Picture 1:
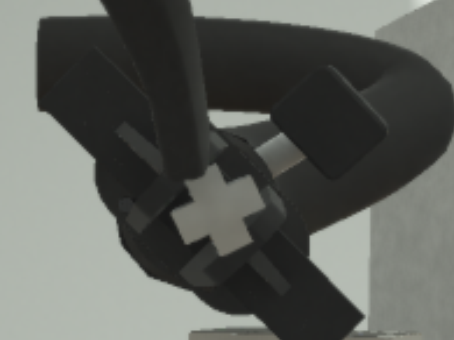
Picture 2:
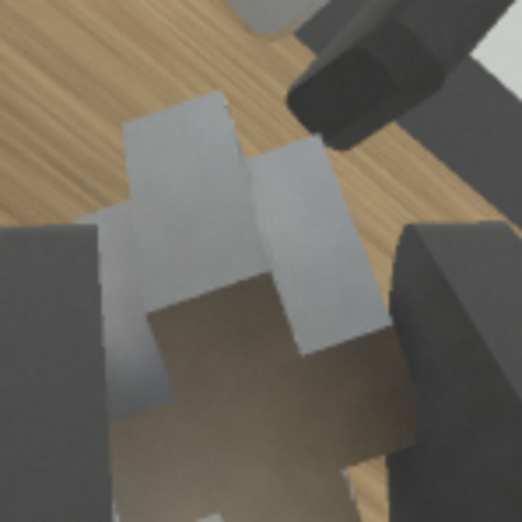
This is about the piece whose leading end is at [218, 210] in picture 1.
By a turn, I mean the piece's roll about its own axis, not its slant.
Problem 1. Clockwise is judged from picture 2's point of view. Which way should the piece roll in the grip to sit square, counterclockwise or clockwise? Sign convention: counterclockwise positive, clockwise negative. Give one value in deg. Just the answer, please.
-20

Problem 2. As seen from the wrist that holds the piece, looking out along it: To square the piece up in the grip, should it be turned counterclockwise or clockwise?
clockwise

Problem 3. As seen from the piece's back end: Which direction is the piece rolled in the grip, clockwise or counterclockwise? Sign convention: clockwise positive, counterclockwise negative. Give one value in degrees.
-20

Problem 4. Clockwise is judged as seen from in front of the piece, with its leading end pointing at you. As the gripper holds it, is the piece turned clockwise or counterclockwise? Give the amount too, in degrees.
20° clockwise
